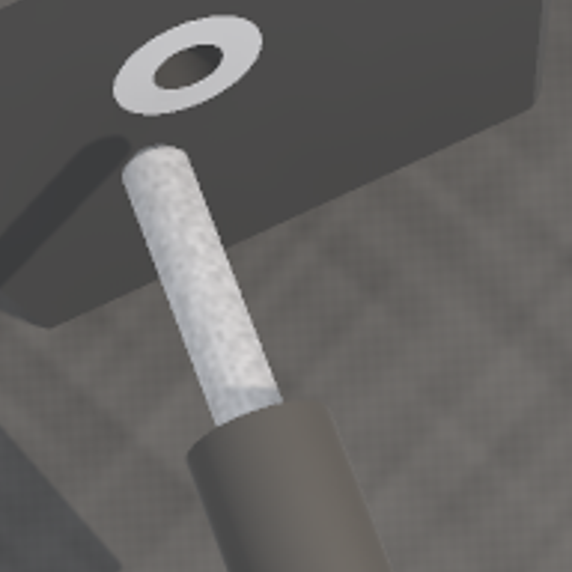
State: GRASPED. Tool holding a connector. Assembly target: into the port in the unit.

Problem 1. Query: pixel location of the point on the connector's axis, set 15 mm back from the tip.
(240, 390)

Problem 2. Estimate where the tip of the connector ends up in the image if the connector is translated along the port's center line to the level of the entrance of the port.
(133, 117)

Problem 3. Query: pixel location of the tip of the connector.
(151, 159)

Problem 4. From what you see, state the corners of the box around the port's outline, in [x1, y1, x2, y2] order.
[153, 43, 222, 89]

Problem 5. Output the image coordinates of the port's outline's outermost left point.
(153, 82)

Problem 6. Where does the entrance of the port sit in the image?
(188, 66)

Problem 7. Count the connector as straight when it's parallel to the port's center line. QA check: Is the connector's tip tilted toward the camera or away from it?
The tip is tilted 7° away from the camera.

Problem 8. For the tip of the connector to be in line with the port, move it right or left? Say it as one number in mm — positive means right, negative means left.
4

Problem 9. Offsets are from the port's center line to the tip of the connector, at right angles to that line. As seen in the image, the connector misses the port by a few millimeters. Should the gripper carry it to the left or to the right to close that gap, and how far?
To the right, 4 mm

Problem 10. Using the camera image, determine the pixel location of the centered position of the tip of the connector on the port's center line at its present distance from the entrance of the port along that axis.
(207, 110)

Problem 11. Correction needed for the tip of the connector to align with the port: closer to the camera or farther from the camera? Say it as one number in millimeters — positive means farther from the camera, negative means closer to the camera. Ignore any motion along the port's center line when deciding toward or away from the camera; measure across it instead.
-3

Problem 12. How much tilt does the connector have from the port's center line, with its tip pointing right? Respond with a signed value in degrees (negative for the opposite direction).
2

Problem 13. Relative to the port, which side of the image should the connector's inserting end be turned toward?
Left
